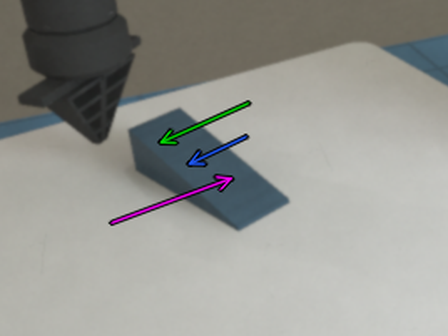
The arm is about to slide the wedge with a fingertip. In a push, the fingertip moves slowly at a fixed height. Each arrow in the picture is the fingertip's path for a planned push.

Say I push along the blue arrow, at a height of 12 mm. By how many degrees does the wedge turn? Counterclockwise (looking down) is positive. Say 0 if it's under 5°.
0
